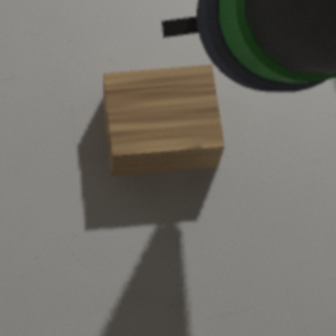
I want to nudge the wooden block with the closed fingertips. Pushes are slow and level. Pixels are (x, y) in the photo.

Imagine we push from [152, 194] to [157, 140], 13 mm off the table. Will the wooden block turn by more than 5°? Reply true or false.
false
